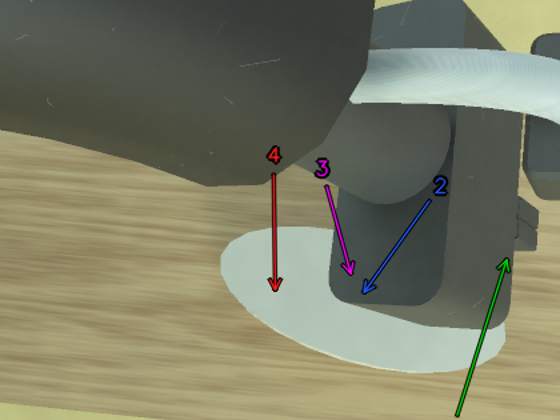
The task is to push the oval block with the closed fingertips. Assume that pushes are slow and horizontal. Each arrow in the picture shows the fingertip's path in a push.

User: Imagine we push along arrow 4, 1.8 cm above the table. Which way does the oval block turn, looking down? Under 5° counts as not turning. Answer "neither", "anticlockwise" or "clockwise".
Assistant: anticlockwise
